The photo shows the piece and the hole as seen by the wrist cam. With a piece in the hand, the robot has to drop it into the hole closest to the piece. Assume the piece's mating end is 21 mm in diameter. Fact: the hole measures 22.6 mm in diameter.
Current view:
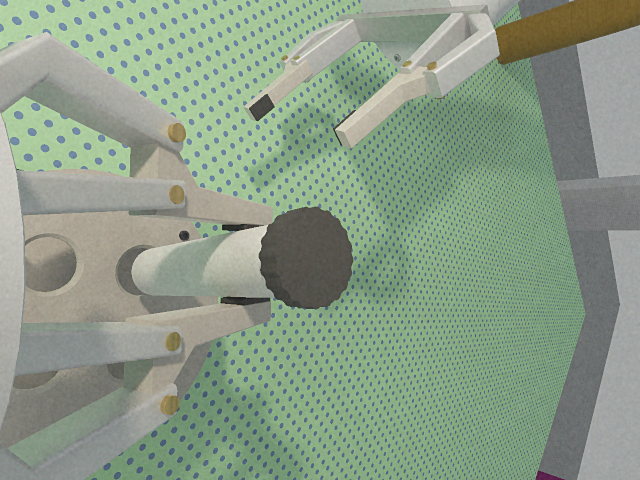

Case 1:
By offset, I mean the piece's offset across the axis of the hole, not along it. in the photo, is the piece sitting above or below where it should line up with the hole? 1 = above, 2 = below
1
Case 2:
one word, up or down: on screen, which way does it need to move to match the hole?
down
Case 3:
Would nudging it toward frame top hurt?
Yes
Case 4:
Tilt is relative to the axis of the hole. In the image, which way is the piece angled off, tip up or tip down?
Tip down
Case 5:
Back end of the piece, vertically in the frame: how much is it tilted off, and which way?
5°, up
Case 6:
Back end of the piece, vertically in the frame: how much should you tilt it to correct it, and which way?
5°, down
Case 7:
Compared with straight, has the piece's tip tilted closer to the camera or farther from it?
Farther from the camera.
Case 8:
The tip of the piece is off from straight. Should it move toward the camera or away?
toward
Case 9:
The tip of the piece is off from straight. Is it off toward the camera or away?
away
